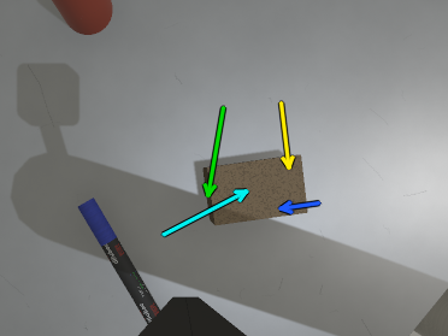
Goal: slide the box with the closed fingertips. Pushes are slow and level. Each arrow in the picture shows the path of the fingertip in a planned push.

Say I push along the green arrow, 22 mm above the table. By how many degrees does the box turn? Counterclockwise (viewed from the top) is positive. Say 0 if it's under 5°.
33
